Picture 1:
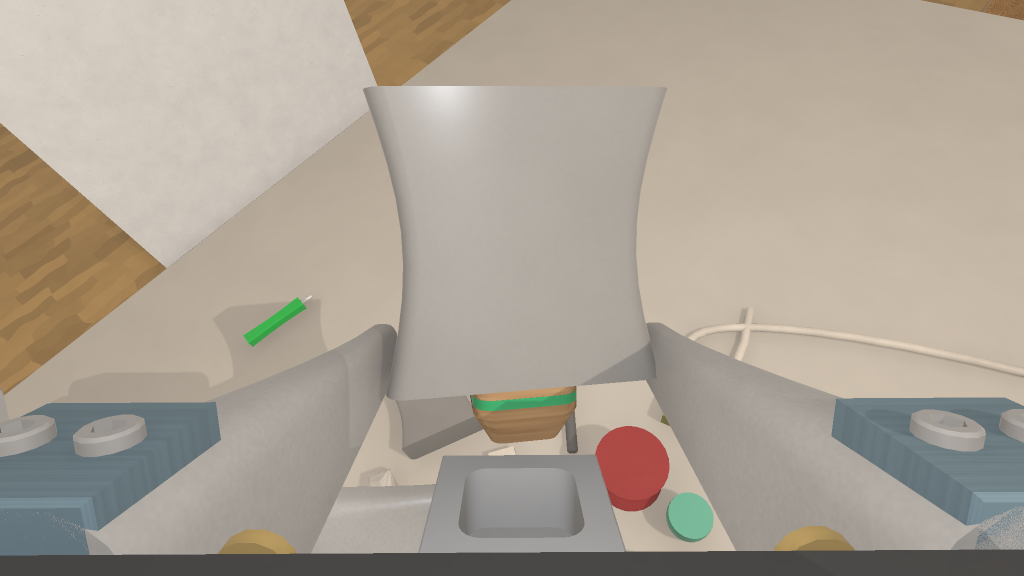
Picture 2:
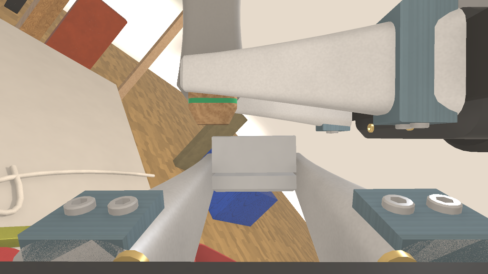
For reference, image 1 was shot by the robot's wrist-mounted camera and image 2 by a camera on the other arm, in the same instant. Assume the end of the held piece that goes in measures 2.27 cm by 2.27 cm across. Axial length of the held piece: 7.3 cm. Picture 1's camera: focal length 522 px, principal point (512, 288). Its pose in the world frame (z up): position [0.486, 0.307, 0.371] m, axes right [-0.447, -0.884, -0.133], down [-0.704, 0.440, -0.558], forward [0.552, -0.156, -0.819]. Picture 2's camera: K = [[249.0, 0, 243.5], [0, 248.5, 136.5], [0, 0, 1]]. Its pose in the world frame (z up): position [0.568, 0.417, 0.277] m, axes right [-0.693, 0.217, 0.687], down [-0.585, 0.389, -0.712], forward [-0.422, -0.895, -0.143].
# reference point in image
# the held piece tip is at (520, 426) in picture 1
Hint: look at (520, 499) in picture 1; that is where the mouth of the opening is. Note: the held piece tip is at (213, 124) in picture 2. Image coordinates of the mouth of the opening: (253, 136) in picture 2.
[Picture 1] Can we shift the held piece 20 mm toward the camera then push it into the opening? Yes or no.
No. Twist the held piece 8.9 deg clockwise, as seen from its rear end. Then make that move, and slide it straight in.
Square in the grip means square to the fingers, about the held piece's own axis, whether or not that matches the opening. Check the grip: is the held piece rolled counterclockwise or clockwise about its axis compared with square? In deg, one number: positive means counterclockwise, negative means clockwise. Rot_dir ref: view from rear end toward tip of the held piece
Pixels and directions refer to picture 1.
8.9
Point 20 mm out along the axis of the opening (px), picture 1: (520, 404)
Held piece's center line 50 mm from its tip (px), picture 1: (515, 210)
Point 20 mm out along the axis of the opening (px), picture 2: (252, 96)
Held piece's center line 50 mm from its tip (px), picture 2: (211, 24)
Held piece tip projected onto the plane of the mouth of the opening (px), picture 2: (213, 136)
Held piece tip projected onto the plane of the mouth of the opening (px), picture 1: (520, 450)
